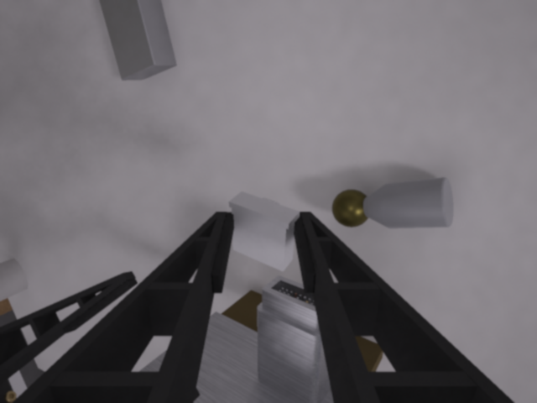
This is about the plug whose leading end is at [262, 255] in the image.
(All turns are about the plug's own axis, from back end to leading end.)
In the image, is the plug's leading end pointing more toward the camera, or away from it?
away

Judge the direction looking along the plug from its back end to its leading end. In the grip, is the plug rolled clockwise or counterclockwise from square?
clockwise
